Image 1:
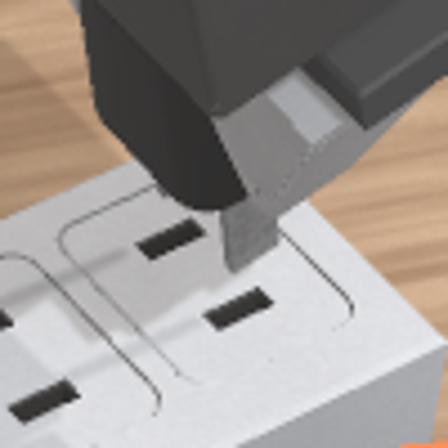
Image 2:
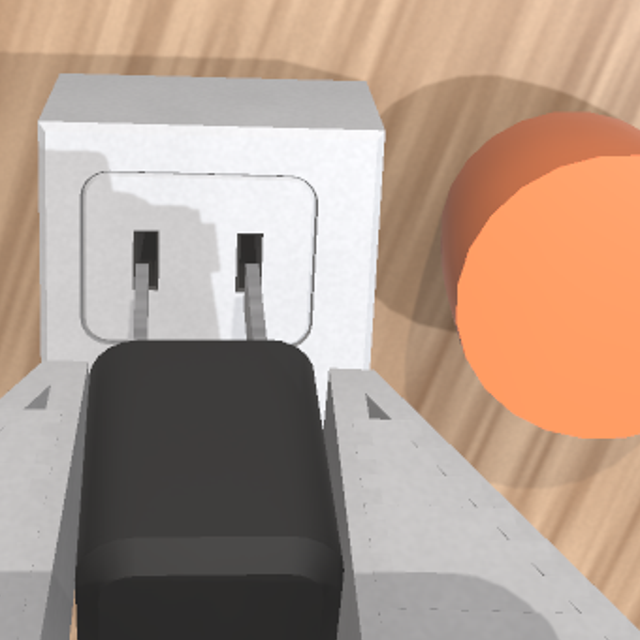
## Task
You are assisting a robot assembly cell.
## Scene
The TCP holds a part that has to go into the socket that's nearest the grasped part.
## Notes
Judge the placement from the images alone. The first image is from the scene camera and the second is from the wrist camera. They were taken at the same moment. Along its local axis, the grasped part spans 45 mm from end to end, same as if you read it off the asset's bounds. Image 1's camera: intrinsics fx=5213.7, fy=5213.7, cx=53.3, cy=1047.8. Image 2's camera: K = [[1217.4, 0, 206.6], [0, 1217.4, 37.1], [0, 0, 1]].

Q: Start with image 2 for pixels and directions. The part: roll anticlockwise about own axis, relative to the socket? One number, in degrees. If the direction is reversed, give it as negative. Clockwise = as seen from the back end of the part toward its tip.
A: 0
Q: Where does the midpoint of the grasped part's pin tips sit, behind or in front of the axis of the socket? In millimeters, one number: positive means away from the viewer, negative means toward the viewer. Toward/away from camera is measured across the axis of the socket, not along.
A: -1
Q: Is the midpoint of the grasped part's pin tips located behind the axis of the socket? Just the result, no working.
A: No
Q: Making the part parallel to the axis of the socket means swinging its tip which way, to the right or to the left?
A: Right
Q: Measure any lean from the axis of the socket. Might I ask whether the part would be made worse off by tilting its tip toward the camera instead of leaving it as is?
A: Yes
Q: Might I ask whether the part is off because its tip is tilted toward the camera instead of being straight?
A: Yes
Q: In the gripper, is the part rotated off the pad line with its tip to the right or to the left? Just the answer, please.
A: Left
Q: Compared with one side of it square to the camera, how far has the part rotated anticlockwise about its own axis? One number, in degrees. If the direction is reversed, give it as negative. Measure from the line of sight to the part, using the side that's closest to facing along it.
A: -3
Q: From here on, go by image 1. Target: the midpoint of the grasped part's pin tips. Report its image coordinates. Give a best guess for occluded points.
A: (218, 219)
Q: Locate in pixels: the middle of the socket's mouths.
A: (204, 274)
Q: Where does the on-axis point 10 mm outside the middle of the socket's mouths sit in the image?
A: (212, 208)
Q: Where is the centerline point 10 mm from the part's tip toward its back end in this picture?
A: (211, 166)
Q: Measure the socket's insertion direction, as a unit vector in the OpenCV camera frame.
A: [-0.06, 0.59, 0.80]
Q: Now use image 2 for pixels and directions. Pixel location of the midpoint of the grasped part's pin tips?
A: (196, 282)
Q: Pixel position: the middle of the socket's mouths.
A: (197, 261)
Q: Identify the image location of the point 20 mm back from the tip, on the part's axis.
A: (201, 411)
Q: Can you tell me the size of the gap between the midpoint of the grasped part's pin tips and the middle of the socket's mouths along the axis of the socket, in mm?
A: 8 mm
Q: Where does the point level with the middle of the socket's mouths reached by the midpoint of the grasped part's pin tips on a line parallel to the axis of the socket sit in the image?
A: (198, 254)
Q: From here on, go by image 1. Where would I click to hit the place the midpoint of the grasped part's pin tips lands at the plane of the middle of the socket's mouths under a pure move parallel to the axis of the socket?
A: (212, 270)
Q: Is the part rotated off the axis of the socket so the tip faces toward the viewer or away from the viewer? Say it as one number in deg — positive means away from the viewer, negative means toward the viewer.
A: 12
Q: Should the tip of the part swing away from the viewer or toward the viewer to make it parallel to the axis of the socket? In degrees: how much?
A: Toward, 12 degrees
